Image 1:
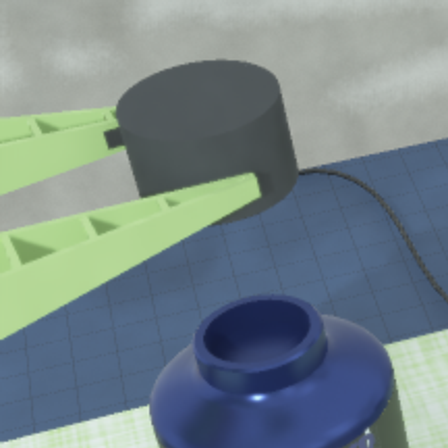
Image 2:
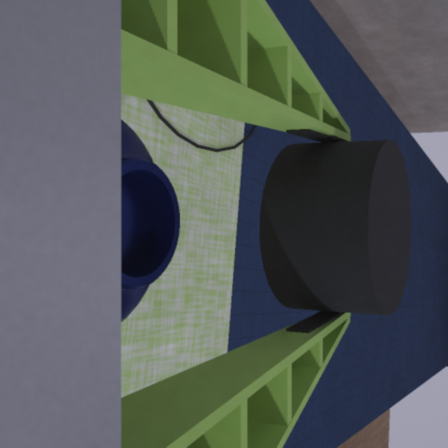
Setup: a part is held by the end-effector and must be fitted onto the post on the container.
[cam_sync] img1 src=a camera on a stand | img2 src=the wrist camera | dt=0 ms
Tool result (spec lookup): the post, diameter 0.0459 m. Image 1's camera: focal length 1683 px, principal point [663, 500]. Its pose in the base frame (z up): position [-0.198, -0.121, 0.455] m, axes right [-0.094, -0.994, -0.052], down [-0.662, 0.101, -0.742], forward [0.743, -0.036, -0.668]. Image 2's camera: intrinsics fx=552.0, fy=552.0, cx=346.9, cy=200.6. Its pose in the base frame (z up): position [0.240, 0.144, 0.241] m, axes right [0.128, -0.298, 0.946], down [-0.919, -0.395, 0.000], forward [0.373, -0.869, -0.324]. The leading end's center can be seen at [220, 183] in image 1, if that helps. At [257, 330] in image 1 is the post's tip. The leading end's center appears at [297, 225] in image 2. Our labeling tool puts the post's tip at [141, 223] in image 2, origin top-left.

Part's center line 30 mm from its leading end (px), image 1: [198, 101]
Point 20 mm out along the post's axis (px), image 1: [244, 283]
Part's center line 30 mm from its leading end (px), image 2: [389, 227]
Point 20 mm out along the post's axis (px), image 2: [190, 224]
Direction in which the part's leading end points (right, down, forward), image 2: [-0.95, 0.00, 0.32]
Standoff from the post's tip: 59 mm
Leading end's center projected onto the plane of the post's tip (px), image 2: [142, 223]
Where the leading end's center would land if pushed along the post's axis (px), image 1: [258, 330]
